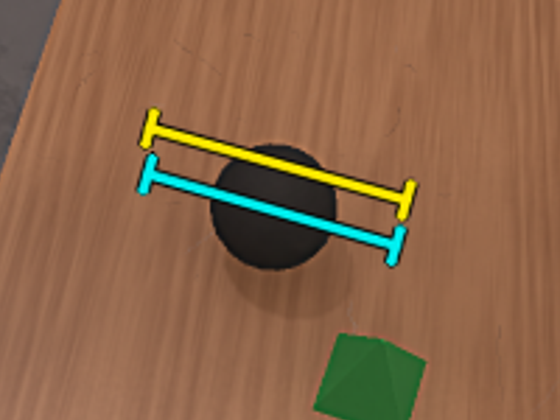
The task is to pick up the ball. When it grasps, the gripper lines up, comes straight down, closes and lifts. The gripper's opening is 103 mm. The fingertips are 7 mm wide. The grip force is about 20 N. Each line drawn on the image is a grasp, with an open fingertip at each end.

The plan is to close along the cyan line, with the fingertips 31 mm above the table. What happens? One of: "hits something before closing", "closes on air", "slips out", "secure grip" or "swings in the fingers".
secure grip
